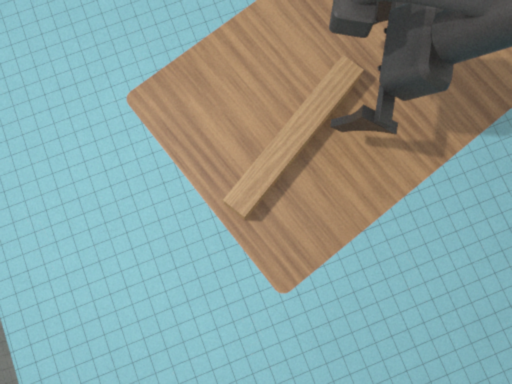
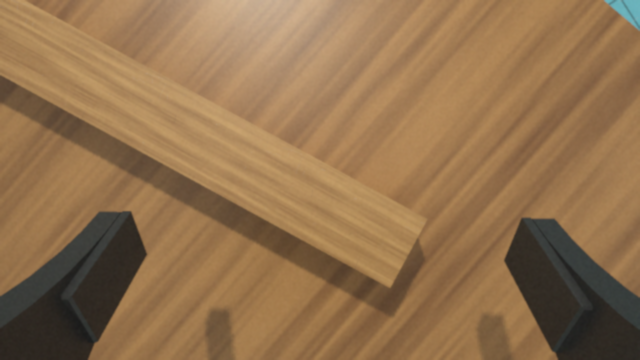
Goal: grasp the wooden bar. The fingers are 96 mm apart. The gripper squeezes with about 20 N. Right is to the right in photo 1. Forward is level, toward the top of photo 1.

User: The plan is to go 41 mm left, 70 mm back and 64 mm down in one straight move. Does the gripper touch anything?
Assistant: Yes
